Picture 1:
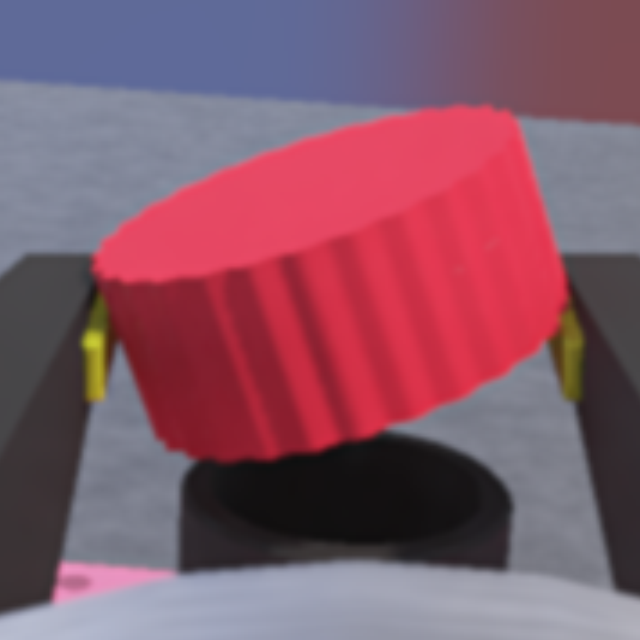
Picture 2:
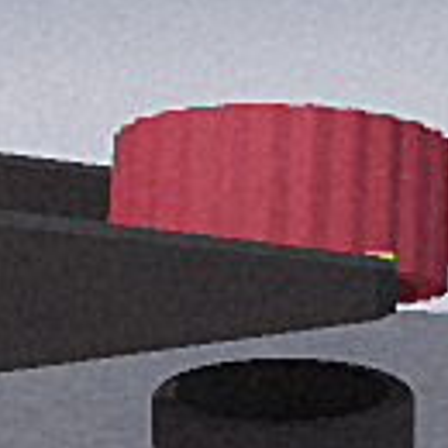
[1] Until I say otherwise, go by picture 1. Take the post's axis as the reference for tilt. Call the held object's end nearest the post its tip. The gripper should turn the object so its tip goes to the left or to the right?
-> So the tip goes to the left.
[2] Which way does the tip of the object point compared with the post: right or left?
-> Right
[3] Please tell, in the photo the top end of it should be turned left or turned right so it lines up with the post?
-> right
